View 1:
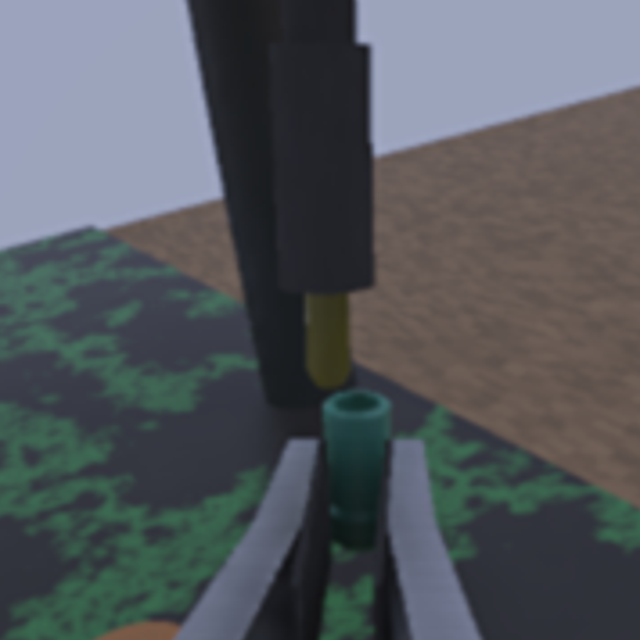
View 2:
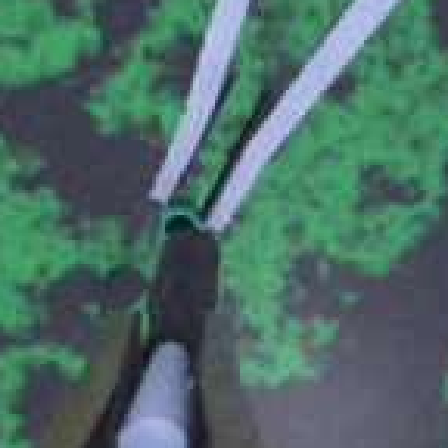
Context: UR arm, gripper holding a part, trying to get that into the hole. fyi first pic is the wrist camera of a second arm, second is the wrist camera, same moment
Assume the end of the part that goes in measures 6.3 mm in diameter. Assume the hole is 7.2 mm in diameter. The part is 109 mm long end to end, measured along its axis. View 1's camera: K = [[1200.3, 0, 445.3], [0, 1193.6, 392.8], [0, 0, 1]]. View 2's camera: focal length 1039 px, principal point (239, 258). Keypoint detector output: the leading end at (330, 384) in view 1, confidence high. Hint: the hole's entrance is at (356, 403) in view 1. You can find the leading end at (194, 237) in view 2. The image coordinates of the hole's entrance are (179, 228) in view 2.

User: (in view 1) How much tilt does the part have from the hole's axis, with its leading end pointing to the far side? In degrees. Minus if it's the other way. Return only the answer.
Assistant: -7

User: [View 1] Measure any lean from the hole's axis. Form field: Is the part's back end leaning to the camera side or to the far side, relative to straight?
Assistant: The back end leans 7° to the far side.

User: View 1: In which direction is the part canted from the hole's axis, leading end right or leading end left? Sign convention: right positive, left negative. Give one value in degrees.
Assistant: -1
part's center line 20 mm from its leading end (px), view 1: (326, 250)
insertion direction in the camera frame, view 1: [0.00, 0.92, 0.39]
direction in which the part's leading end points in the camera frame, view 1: [0.00, 0.96, 0.27]
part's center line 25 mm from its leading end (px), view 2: (187, 269)
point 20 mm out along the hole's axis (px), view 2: (178, 243)
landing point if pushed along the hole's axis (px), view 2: (194, 234)
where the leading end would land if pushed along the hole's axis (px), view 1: (330, 403)

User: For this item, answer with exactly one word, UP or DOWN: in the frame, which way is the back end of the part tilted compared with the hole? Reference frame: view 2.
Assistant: DOWN

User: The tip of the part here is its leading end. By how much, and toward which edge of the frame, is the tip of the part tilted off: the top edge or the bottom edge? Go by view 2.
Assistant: 7° toward the top edge
